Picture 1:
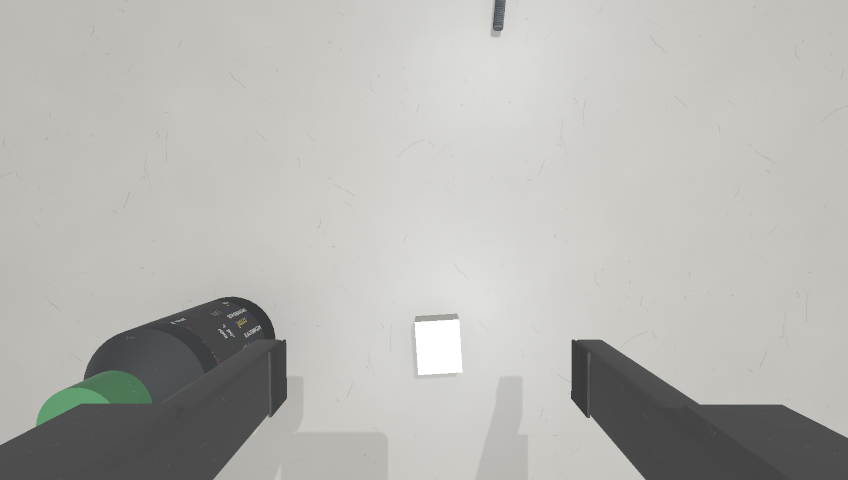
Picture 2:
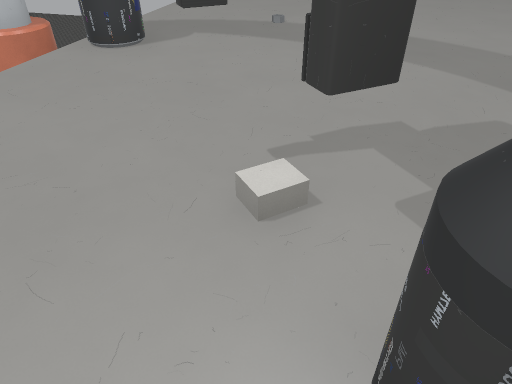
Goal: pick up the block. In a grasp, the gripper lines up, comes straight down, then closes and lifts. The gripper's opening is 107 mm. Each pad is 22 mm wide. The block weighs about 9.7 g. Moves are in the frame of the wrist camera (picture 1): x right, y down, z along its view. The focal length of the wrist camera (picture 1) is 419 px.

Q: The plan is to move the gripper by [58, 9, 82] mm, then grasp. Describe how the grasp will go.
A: A finger hits the block on the way in.

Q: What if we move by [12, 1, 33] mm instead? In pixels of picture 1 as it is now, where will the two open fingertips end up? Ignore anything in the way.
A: [337, 350] and [572, 350]

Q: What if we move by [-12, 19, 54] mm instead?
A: [297, 374] and [509, 374]
